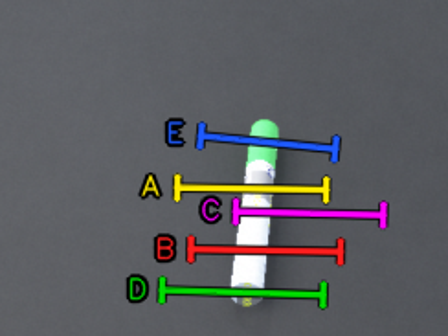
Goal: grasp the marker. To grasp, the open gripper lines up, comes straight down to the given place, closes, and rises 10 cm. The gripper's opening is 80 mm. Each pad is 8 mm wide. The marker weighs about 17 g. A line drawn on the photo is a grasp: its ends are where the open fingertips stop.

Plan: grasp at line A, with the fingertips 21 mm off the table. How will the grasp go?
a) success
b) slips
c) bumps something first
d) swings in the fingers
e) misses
e
